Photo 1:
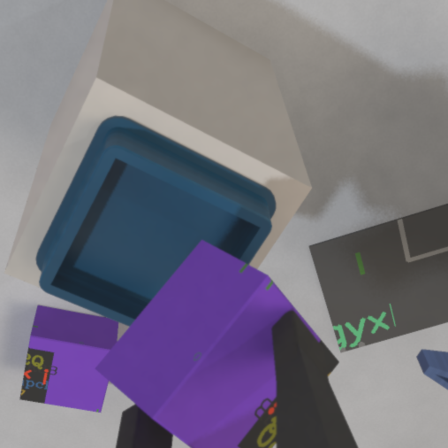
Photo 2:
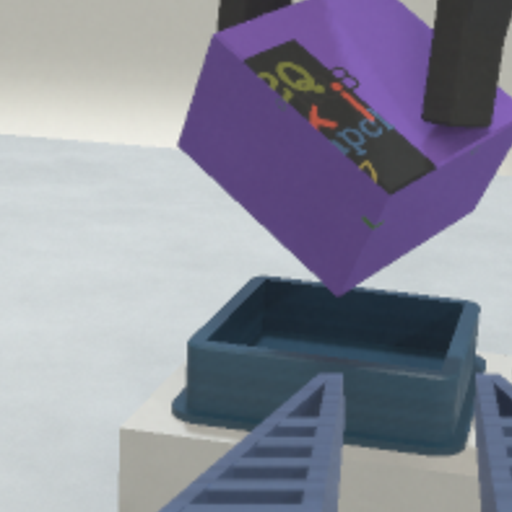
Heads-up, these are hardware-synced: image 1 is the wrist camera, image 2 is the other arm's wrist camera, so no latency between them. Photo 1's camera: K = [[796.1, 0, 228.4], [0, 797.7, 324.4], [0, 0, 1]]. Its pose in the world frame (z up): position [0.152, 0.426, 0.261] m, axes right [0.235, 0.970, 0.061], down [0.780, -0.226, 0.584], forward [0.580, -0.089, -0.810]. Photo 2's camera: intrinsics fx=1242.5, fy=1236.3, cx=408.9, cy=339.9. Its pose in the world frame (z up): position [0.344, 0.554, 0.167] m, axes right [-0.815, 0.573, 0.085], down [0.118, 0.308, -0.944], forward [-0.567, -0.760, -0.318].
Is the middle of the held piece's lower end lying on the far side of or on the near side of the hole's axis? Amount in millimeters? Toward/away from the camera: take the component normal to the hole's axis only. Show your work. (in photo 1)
Photo 1: leading end at (191, 343), hole at (153, 256)
Photo 2: leading end at (330, 181), hole at (344, 320)
Let g be the gap along the axis, d the offset away from photo 1's camera, and s the offset to the right in photo 1
s ≈ 7.9 mm
In photo 1 it looks 17.5 mm out along the axis: 0.51 g + 0.86 d - 0.04 s = 17.5
In photo 2 it looks 20.1 mm out along the axis: 0.95 g - 0.09 d - 0.29 s = 20.1
Solving: g = 24.2 mm, d = 6.4 mm
Final answer: 6.4 mm to the far side
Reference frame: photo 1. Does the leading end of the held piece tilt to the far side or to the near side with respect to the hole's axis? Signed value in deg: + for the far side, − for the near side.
8
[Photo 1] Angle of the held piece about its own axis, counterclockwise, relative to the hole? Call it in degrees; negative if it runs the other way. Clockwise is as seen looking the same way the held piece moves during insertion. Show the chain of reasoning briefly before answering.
Across its leading end, its midline runs from (143, 403) to (238, 285)
Matched to the hole, that would run from (165, 411) to (218, 273)
So it's rolled about 25° clockwise
Final answer: -25
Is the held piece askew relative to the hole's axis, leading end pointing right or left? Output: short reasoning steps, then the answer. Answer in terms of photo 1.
Leading end at (191, 343)
20 mm back along its center line: (252, 386)
If it were straight, that would be at (194, 408)
The difference has a component of 59.2 px right
At about 5.35 px/mm, that's 59.2 / 5.35 = 11.1 mm
Its tail end leans asin(11.1 / 20) = 34° that way, so its leading end points left
Final answer: Left
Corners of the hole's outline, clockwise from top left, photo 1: (115, 157), (260, 227), (186, 340), (50, 284)
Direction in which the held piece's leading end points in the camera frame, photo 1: [-0.61, -0.39, 0.70]
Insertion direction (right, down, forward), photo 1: [-0.06, -0.58, 0.81]
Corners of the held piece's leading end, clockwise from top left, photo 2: (180, 148), (325, 83), (469, 212), (336, 296)
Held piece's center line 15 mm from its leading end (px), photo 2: (365, 105)
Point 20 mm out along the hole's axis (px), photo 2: (353, 198)
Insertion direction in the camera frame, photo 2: [-0.08, 0.94, 0.32]
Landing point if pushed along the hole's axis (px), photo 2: (320, 338)
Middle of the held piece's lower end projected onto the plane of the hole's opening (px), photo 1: (189, 280)
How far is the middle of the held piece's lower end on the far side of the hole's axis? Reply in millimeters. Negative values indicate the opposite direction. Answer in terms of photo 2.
-9.4
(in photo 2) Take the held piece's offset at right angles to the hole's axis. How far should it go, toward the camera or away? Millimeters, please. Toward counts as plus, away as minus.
-9.4 mm
